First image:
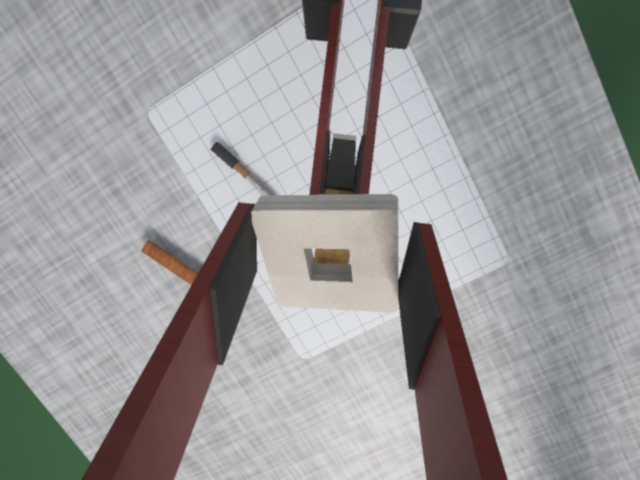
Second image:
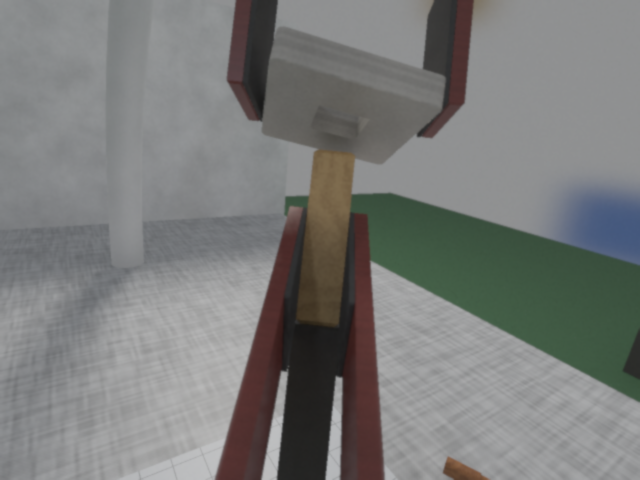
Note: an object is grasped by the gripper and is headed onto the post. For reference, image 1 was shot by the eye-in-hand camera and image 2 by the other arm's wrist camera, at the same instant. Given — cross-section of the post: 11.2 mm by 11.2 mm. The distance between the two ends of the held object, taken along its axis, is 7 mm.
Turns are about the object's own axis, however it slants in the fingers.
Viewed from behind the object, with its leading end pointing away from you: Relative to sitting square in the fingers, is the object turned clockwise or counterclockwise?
Counterclockwise

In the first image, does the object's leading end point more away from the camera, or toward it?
Away

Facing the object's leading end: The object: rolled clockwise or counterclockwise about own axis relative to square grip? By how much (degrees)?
11° clockwise

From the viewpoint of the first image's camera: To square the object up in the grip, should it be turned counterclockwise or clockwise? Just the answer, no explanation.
Clockwise
